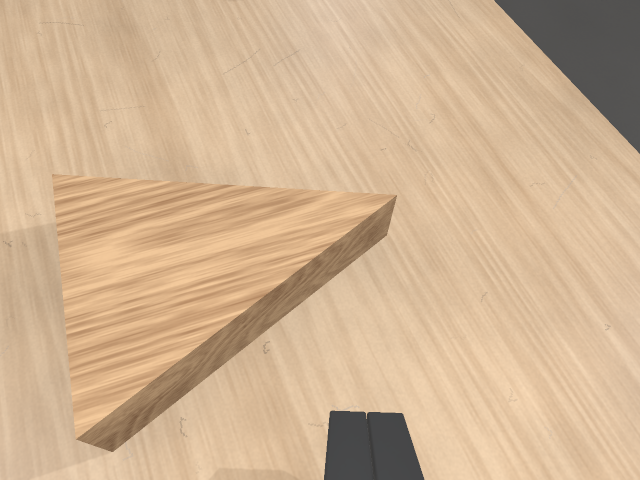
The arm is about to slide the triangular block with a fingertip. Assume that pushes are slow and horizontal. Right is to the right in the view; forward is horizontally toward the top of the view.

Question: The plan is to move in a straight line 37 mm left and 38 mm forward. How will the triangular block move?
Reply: It slides along with almost no turn.

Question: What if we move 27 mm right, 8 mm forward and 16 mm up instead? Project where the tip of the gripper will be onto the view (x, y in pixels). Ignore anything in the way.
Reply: (509, 398)
